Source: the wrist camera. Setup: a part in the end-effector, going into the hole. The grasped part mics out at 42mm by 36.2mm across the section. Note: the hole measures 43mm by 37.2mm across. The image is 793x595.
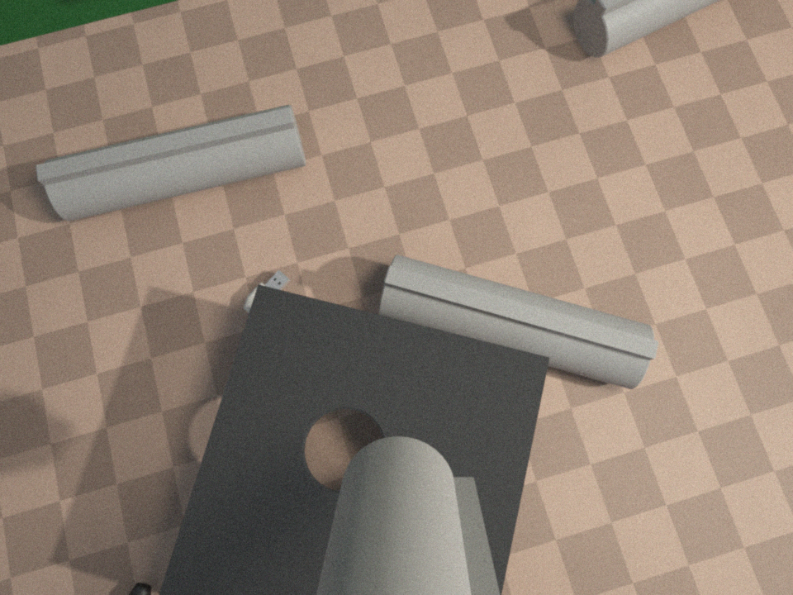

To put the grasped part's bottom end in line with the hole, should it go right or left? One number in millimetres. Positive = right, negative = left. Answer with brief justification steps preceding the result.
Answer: Tip at (398, 489), hole at (344, 449)
Gap along the axis ≈ 91.0 mm
Pushed straight in, it lands at (399, 479)
Its miss has a component of 55.7 px right
Scale that way ≈ 2.17 px/mm
Offset = 55.7 / 2.17 = 25.7 mm
So: -25.7
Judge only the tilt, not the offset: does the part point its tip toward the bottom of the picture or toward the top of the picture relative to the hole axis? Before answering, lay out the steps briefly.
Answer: Tip at (398, 489)
50 mm back along its center line: (395, 583)
If it were straight, that would be at (397, 499)
The difference has a component of 86.2 px toward the bottom of the picture
At about 4.34 px/mm, that's 86.2 / 4.34 = 19.9 mm
Its tail end leans asin(19.9 / 50) = 23° that way, so its tip points toward the top of the picture
So: up
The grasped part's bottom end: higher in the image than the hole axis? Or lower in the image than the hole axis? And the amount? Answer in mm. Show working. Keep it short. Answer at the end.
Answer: Tip at (398, 489), hole at (344, 449)
Gap along the axis ≈ 91.0 mm
Pushed straight in, it lands at (399, 479)
Its miss has a component of 29.8 px toward the bottom of the picture
Scale that way ≈ 2.24 px/mm
Offset = 29.8 / 2.24 = 13.3 mm
So: lower, 13.3 mm
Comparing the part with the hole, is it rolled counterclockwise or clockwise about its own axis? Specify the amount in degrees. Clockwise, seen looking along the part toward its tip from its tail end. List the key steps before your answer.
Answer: Across its tip, its midline runs from (335, 488) to (461, 489)
Matched to the hole, that would run from (337, 474) to (459, 504)
So it's rolled about 14° counterclockwise
So: counterclockwise, 14°
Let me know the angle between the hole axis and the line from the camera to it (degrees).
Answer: 5°
